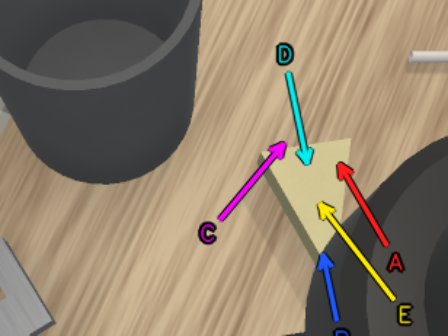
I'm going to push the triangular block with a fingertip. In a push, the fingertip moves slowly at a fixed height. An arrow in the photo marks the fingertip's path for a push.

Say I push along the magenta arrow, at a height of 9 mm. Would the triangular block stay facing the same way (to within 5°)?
No.
